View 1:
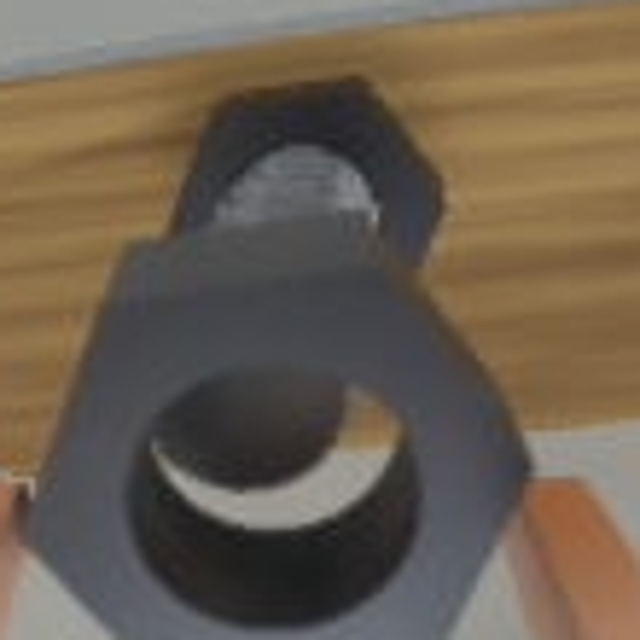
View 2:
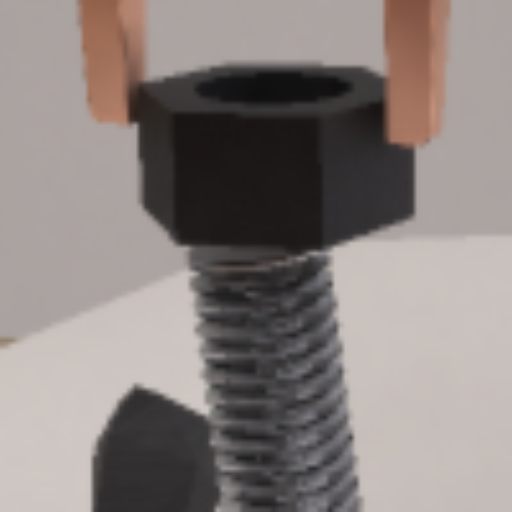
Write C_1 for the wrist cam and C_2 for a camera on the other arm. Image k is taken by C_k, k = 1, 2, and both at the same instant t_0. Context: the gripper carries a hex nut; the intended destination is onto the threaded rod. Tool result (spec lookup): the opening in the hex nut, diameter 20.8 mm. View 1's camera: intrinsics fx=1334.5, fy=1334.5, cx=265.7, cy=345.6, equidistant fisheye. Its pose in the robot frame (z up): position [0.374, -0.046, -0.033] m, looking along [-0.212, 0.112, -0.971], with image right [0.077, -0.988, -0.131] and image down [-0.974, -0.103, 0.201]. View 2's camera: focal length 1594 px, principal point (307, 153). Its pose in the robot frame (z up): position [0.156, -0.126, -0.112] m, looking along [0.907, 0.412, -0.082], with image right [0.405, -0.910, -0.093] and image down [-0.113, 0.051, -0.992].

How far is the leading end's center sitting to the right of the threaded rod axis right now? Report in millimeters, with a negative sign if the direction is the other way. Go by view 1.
3.2
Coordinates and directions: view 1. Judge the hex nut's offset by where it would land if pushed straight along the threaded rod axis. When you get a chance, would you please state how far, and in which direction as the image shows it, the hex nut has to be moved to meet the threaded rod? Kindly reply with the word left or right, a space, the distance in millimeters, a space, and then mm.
left 3.2 mm
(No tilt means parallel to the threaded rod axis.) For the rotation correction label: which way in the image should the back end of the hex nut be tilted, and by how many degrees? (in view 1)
Left, 6°
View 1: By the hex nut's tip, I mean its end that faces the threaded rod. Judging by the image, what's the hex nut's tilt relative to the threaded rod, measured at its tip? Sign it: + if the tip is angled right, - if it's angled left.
-6°
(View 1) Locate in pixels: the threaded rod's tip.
(239, 392)
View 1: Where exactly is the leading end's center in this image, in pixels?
(273, 413)
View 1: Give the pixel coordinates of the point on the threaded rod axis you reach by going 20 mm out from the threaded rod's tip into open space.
(201, 492)
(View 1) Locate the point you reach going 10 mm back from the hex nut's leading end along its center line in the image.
(273, 463)
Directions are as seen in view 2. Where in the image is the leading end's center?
(275, 212)
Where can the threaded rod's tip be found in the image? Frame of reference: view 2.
(256, 242)
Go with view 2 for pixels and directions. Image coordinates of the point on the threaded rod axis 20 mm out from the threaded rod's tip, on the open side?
(237, 96)
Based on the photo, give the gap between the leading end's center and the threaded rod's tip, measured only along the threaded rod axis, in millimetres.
4.0
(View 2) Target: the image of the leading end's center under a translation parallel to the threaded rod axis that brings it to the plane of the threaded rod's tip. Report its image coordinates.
(278, 242)
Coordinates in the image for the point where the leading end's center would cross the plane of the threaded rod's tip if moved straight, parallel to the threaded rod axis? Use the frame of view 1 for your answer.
(278, 396)
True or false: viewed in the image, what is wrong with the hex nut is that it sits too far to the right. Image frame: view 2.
True
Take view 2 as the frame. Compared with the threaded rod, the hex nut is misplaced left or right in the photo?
Right
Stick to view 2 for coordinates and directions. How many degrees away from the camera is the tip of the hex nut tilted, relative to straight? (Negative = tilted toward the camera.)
3°
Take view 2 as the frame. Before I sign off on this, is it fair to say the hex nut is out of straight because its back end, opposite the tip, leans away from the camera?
No
